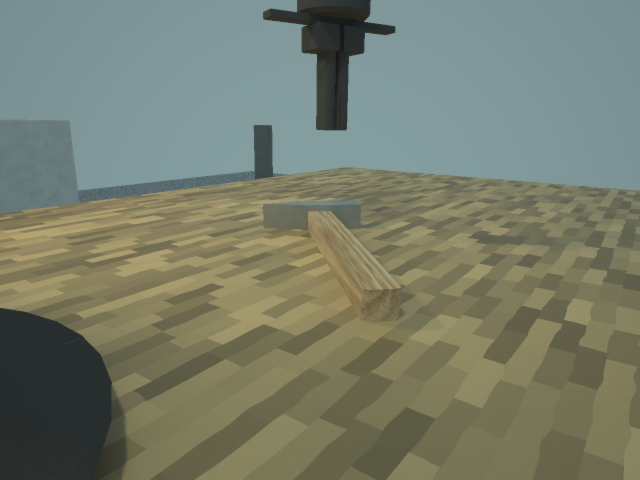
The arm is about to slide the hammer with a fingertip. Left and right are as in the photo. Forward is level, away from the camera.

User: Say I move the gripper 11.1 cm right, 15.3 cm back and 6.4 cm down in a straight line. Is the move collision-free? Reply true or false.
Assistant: true
